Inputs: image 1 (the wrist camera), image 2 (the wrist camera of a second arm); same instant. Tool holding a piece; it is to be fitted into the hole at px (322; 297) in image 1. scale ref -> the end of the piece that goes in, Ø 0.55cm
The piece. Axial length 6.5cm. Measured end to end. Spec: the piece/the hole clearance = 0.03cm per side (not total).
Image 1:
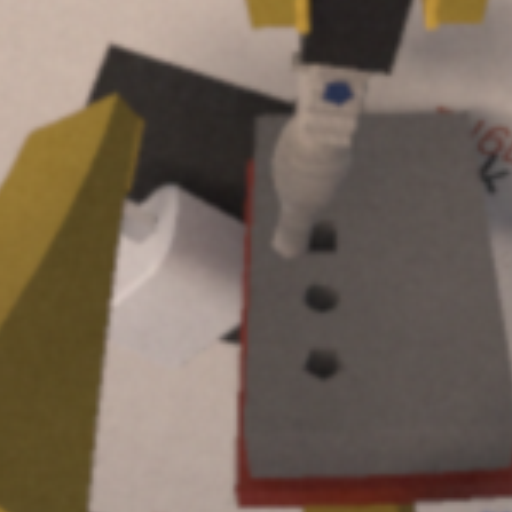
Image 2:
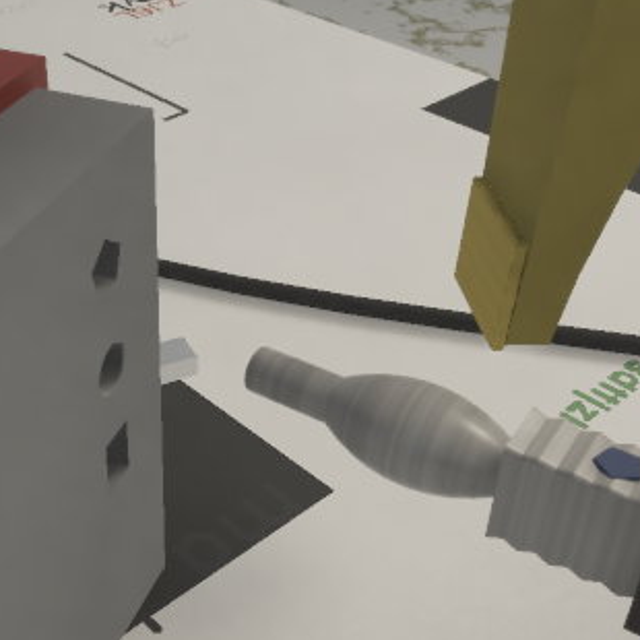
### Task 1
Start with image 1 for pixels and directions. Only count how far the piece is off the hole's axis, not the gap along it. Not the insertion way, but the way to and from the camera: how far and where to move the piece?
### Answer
1.6 mm farther from the camera
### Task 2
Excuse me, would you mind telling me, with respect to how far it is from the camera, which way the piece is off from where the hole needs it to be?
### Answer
Too near the camera
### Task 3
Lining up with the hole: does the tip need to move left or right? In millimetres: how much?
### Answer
right, 4.8 mm
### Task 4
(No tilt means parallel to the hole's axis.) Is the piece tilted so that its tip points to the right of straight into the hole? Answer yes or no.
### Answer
no
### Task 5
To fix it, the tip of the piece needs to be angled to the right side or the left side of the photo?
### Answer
It needs to be angled to the right side.
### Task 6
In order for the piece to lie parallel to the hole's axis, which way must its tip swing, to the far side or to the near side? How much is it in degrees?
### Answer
near side, 1 degree
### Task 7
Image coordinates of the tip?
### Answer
[290, 245]
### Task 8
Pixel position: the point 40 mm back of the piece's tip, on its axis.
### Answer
[338, 57]
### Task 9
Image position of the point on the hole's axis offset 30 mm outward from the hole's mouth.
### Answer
[318, 176]
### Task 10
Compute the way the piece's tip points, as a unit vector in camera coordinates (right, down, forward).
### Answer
[-0.20, 0.79, 0.58]
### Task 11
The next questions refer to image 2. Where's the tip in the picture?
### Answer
[256, 368]
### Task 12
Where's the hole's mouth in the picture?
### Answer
[112, 368]
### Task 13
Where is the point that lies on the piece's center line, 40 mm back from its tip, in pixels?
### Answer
[617, 516]
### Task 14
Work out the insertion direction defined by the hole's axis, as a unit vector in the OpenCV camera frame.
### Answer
[-0.90, -0.24, 0.37]
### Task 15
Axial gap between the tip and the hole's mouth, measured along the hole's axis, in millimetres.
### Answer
16.0 mm
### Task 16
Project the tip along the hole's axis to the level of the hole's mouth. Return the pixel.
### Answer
[130, 334]
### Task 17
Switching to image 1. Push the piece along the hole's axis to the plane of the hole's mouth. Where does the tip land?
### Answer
[294, 305]
